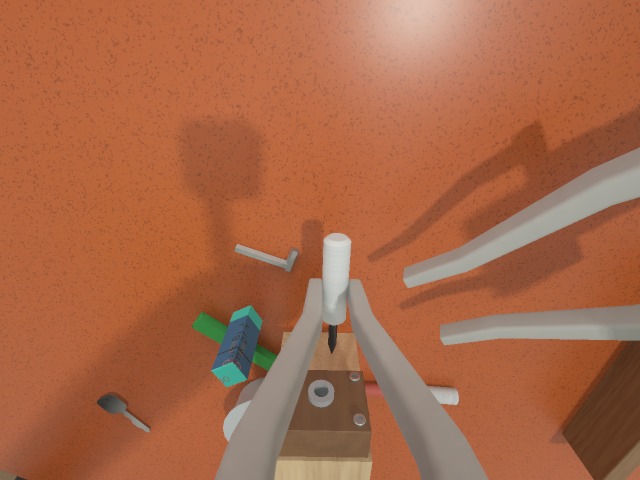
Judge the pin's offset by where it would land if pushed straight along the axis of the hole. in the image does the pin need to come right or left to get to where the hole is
left

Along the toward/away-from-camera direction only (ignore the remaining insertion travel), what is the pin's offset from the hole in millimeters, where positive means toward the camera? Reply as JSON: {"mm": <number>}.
{"mm": -20.7}
